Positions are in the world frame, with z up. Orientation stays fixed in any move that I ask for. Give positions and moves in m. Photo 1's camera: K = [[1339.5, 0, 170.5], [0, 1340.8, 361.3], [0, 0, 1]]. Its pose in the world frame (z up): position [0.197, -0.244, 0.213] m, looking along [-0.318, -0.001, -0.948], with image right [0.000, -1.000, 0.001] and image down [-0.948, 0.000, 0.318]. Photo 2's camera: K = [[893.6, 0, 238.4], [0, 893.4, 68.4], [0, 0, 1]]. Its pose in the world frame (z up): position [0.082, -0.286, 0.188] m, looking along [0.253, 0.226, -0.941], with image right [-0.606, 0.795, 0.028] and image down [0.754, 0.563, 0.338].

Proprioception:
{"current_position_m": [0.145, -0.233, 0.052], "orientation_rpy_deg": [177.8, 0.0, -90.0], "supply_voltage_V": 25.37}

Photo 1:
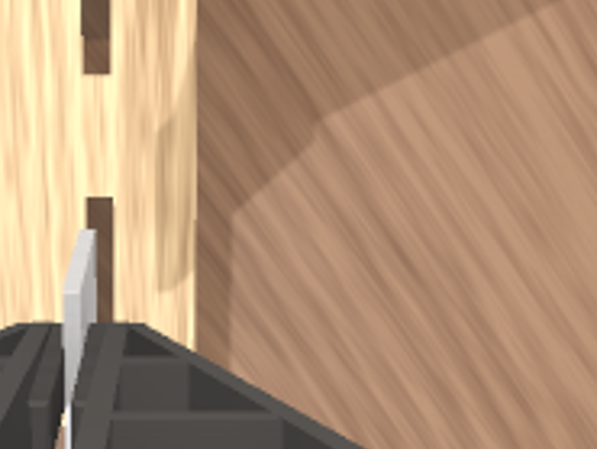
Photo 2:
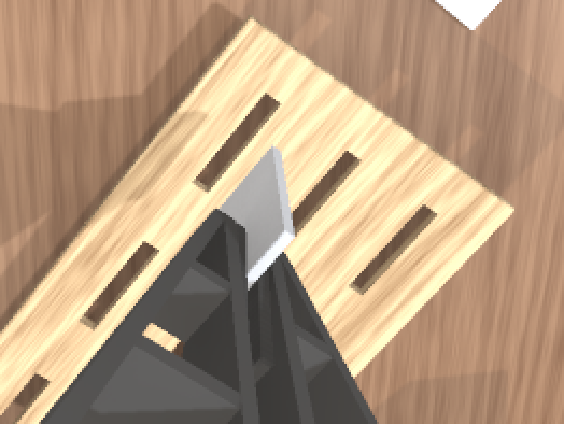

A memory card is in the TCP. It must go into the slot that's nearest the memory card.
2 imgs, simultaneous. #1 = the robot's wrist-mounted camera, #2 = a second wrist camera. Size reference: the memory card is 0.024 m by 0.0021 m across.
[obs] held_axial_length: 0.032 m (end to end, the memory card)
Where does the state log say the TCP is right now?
[0.145, -0.233, 0.052]
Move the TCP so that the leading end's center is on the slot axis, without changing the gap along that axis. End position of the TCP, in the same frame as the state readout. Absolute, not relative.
[0.144, -0.234, 0.052]
